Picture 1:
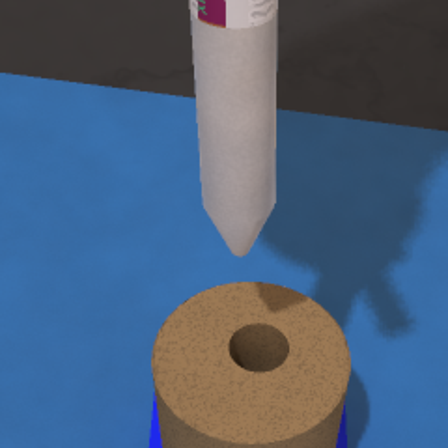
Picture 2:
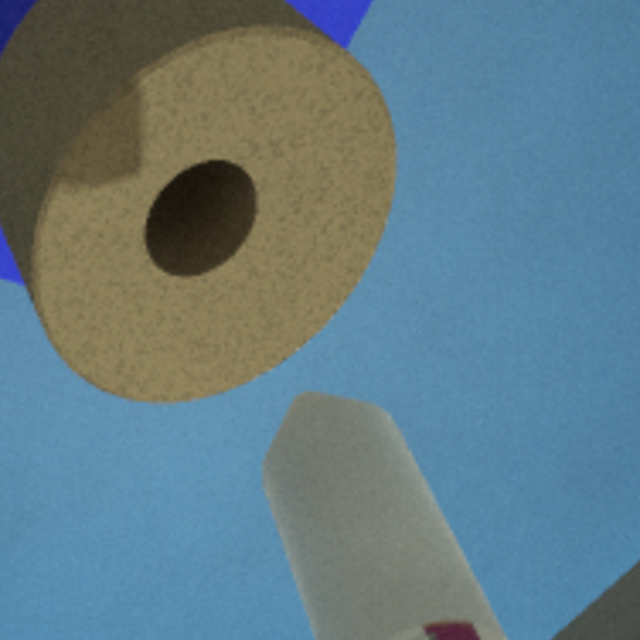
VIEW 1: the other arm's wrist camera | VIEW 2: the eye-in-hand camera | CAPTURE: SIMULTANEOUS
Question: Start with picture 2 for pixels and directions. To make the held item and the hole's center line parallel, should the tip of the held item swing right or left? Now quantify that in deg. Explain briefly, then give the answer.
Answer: Tip at (305, 405)
30 mm back along its center line: (361, 535)
If it were straight, that would be at (396, 536)
The difference has a component of 34.4 px left
At about 8.81 px/mm, that's 34.4 / 8.81 = 3.9 mm
Its tail end leans asin(3.9 / 30) = 7° that way, so its tip points right
=> 7 degrees left
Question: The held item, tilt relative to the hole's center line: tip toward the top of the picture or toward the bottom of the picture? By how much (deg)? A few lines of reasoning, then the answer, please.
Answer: Tip at (305, 405)
30 mm back along its center line: (361, 535)
If it were straight, that would be at (396, 536)
The difference has a component of 1.0 px toward the top of the picture
At about 8.49 px/mm, that's 1.0 / 8.49 = 0.1 mm
Its tail end leans asin(0.1 / 30) = 0° that way
=> 0 degrees
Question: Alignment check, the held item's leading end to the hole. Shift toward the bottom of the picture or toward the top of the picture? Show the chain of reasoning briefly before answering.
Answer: Tip at (305, 405), hole at (200, 220)
Gap along the axis ≈ 43.5 mm
Pushed straight in, it lands at (210, 265)
Its miss has a component of 46.6 px toward the bottom of the picture
Scale that way ≈ 7.21 px/mm
Offset = 46.6 / 7.21 = 6.5 mm
=> up
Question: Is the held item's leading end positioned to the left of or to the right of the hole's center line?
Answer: right
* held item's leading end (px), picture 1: (240, 250)
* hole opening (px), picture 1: (258, 347)
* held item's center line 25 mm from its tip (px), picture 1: (237, 156)
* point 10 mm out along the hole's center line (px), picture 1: (259, 324)
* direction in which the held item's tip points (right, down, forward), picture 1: [-0.05, 0.67, 0.74]
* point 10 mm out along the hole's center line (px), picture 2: (219, 247)
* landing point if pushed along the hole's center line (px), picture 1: (238, 361)
